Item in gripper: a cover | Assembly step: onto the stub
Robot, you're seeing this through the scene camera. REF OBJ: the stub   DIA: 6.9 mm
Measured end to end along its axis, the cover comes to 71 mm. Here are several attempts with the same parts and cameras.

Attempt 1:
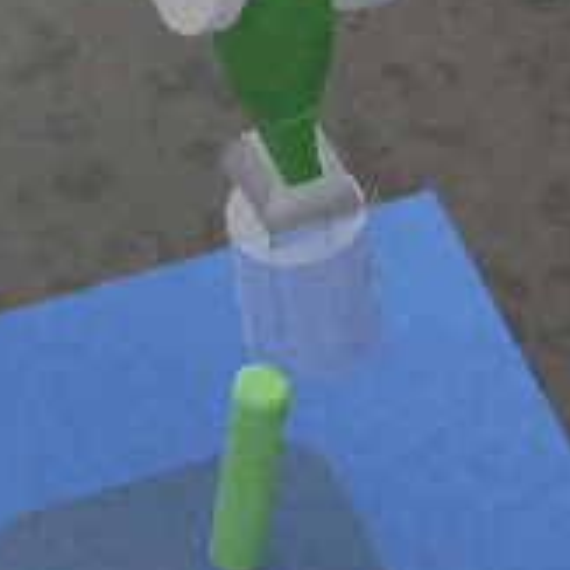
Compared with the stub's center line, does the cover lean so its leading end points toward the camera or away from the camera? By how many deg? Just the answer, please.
toward, 1 deg

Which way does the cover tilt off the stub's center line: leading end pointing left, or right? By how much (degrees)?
right, 10 deg

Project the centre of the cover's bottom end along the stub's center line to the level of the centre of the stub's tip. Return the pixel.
(301, 381)

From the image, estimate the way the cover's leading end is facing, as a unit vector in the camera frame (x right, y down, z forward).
[0.14, 0.62, 0.77]

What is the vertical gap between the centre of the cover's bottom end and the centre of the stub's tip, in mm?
11.3 mm

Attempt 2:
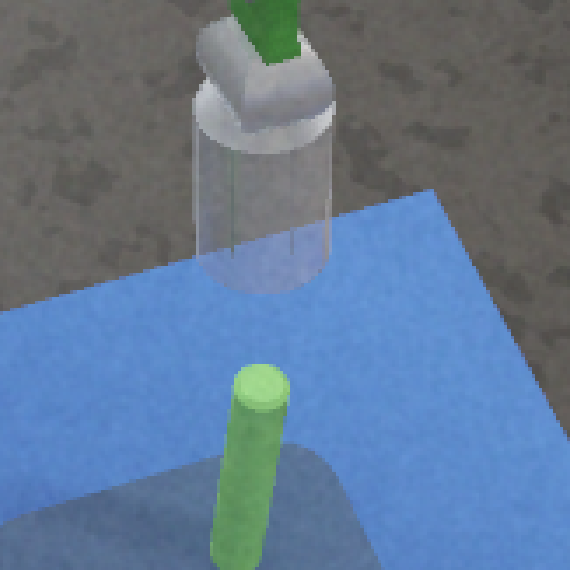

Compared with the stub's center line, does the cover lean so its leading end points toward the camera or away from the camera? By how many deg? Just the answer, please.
toward, 10 deg

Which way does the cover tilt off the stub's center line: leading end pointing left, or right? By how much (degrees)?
right, 6 deg

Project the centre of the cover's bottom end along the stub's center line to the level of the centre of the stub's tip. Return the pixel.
(249, 339)

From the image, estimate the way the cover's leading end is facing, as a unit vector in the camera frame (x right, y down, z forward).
[0.04, 0.72, 0.69]

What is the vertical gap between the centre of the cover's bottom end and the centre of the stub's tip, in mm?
18.9 mm

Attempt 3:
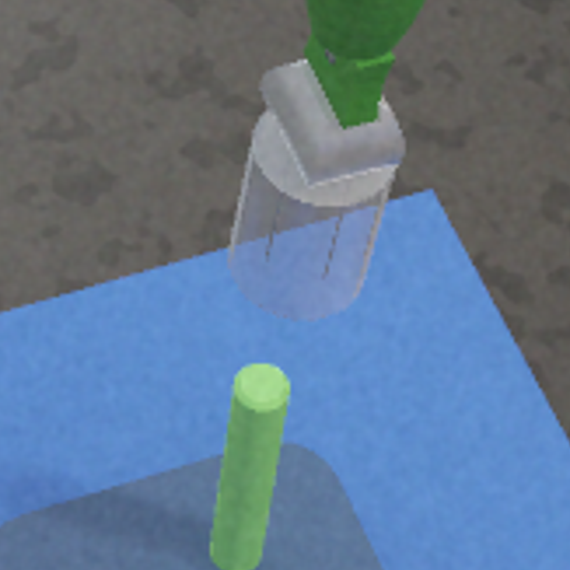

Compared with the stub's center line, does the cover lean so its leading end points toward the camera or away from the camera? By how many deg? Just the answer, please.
0 deg

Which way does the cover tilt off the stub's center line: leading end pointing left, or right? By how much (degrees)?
left, 3 deg

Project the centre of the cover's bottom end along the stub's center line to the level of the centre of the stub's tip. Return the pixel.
(275, 393)

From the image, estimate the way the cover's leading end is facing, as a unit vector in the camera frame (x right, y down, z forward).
[-0.08, 0.57, 0.82]

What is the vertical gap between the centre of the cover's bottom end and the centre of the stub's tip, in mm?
27.0 mm

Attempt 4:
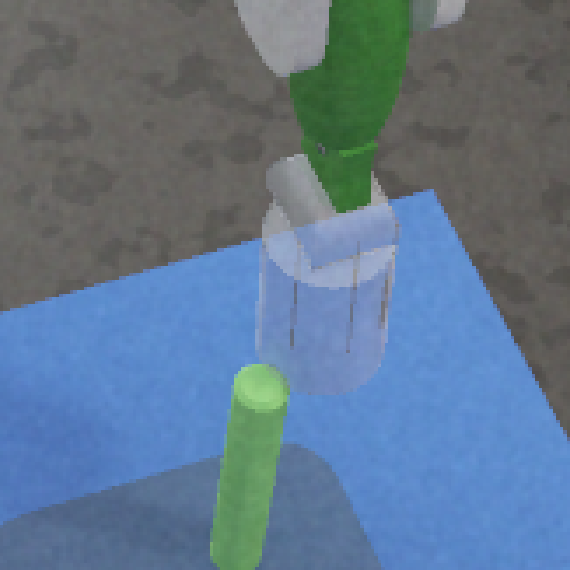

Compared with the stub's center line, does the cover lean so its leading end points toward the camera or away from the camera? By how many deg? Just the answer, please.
toward, 1 deg

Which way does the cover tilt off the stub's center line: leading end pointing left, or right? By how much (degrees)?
right, 3 deg

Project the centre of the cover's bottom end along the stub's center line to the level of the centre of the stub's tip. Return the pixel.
(319, 346)

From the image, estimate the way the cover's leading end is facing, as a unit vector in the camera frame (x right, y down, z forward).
[0.01, 0.61, 0.80]

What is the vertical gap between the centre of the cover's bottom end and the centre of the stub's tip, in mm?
0.6 mm

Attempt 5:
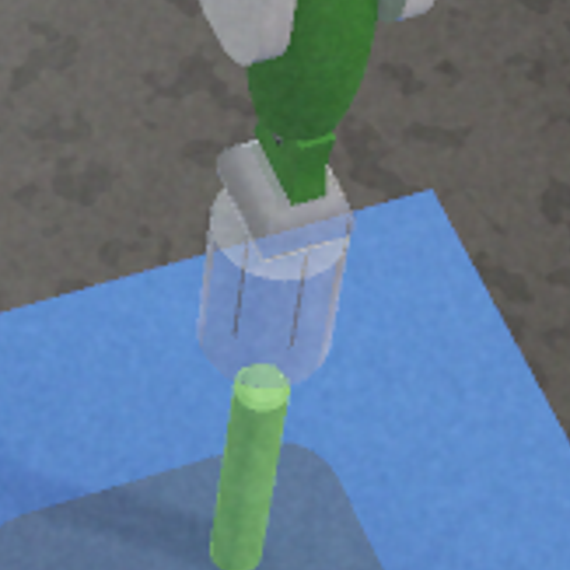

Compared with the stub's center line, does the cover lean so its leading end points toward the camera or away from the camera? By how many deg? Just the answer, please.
0 deg

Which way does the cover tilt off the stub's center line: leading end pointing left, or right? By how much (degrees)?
0 deg

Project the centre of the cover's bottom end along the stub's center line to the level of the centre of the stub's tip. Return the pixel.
(255, 389)

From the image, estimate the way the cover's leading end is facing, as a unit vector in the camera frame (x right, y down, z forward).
[-0.04, 0.58, 0.81]

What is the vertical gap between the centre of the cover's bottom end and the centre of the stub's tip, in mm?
11.9 mm

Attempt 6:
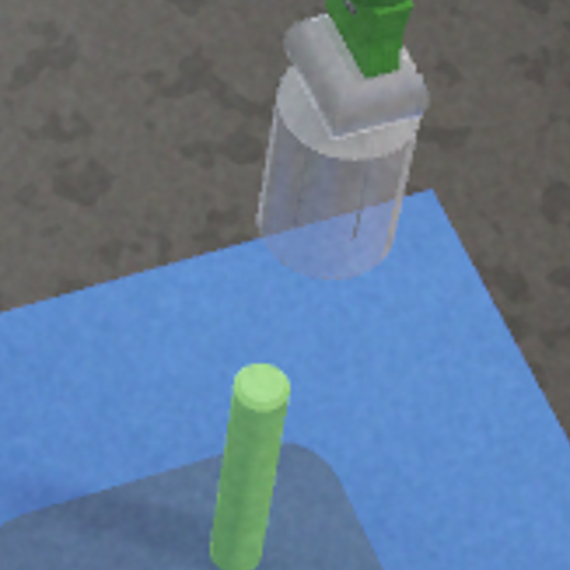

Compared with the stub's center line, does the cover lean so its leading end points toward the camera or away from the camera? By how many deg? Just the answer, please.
toward, 1 deg

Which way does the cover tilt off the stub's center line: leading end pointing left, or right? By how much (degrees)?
left, 1 deg

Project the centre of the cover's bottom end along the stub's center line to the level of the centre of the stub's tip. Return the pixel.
(301, 361)

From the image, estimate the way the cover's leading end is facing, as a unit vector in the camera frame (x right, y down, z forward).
[-0.05, 0.59, 0.80]

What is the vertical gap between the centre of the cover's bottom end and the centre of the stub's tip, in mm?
28.0 mm
